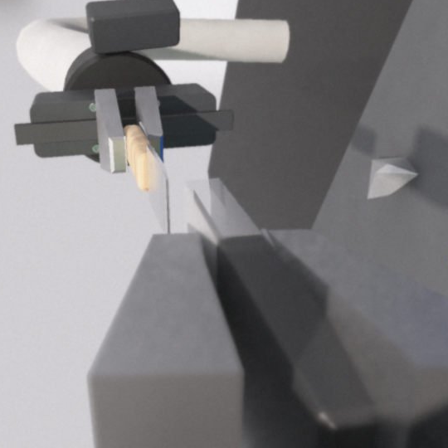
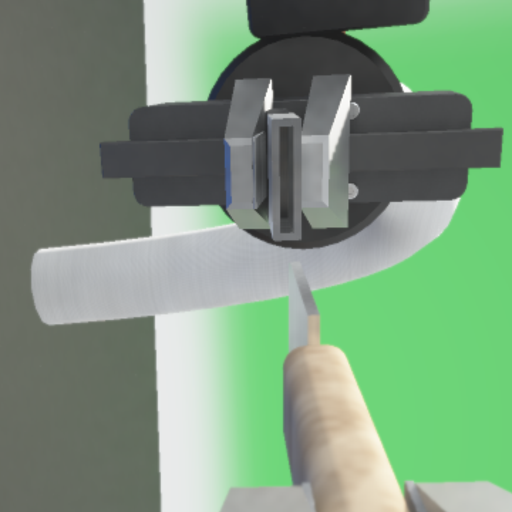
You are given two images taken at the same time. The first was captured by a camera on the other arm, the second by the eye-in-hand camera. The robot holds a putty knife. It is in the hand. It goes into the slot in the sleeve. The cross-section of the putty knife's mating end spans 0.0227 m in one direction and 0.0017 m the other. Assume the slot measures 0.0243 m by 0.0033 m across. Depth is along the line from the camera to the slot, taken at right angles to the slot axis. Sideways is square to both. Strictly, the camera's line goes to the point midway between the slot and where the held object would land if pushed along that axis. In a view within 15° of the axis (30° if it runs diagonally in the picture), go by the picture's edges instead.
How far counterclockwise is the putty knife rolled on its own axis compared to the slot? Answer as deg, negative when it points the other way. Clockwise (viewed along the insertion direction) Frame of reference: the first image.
0

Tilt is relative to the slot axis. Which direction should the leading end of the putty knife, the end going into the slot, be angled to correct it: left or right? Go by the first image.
left

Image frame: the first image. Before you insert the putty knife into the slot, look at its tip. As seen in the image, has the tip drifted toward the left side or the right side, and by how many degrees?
The right side, 2 degrees

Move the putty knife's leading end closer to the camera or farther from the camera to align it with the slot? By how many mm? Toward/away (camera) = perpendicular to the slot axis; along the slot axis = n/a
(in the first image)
16.3 mm closer
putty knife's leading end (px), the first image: (168, 207)
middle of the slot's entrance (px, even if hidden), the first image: (202, 246)
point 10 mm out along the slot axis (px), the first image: (191, 225)
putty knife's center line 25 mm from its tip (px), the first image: (155, 183)
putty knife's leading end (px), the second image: (291, 313)
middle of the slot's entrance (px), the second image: (286, 180)
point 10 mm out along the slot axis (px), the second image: (289, 185)
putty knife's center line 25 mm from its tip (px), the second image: (304, 361)
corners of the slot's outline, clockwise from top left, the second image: (279, 126), (293, 126), (293, 232), (280, 233)
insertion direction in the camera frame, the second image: [0.04, -0.37, 0.93]
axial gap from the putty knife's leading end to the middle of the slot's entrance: 59.7 mm
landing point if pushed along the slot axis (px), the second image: (275, 251)
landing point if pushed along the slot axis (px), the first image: (215, 315)

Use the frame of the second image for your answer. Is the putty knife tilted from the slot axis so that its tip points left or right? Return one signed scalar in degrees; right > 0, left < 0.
-1
